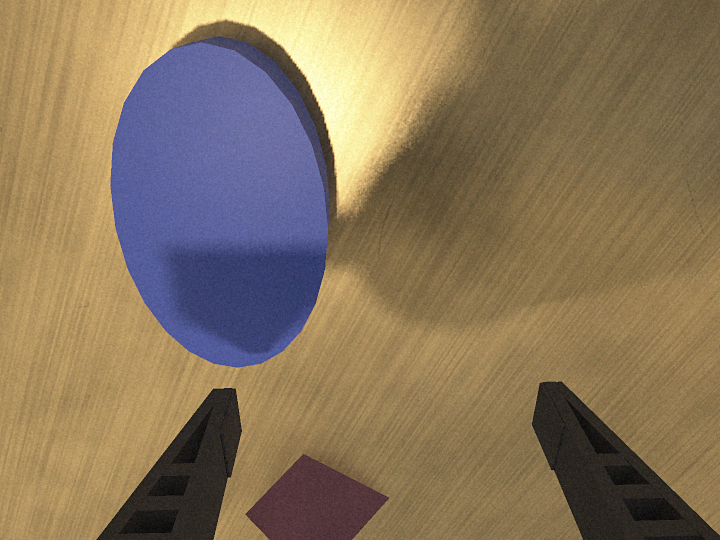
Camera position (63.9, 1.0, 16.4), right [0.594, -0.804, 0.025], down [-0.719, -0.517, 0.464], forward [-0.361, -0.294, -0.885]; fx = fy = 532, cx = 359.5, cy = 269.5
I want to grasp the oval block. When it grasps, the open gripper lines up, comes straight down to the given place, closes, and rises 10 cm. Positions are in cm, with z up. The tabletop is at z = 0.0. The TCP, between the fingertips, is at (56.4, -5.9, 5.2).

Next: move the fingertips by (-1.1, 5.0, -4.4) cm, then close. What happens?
It's held firmly, and lifts cleanly.
